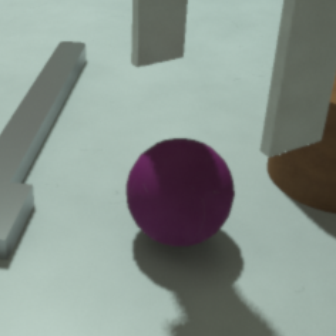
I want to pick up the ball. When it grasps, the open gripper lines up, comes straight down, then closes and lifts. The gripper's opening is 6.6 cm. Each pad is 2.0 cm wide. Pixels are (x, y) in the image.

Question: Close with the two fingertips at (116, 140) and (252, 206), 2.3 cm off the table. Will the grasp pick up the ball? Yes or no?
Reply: Yes
